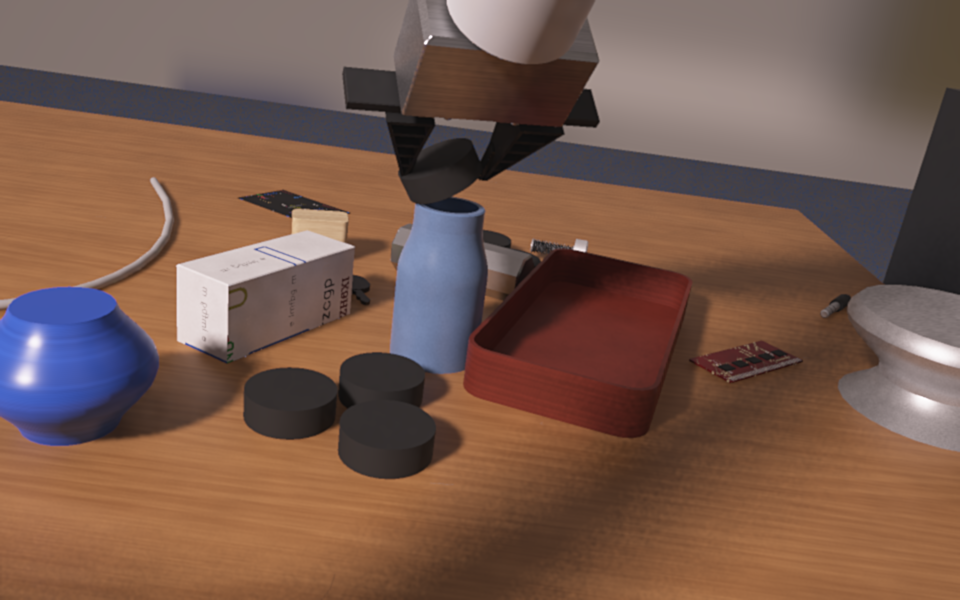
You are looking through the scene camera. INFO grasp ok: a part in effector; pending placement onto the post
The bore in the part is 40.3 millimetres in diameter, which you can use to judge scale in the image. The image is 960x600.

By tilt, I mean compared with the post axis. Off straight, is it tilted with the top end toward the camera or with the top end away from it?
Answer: Top toward
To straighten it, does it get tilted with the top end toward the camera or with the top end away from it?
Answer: Top away
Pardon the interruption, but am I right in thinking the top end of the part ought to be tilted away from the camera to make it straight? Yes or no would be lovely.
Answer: Yes
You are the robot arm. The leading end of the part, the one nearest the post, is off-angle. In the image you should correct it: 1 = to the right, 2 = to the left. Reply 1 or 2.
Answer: 2
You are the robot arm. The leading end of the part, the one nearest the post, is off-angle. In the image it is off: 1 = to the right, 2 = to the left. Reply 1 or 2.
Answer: 1
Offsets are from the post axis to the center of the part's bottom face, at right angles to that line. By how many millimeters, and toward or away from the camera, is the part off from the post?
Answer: 4 mm away from the camera.
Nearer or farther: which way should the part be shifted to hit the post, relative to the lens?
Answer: Nearer
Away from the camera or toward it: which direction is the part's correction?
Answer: Toward the camera.
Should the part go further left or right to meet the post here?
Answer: right
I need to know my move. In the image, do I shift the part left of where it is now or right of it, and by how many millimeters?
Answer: Right of it, 4 mm
